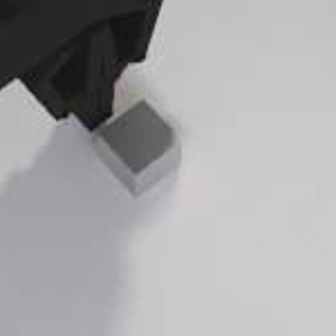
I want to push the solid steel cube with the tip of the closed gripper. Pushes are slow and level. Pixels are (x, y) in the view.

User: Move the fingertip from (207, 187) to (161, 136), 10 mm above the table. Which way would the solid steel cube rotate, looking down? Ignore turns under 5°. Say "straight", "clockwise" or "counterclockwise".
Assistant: counterclockwise
